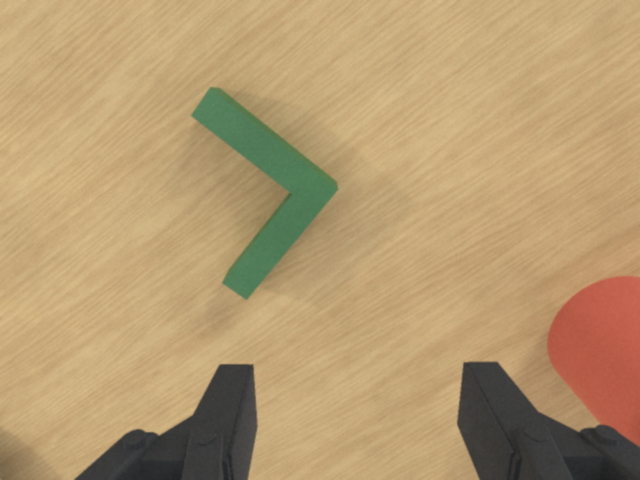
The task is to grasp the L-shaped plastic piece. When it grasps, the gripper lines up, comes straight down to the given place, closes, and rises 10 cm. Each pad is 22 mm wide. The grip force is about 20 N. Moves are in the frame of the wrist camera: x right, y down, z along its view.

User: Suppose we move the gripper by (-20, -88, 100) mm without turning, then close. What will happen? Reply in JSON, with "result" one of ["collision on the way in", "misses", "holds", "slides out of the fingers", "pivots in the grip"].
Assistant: {"result": "collision on the way in"}

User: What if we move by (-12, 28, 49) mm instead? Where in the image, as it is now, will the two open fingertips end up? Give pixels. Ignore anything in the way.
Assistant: (243, 423) and (391, 422)

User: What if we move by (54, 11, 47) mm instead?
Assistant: (410, 382) and (560, 381)

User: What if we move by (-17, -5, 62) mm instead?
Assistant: (236, 332) and (373, 331)
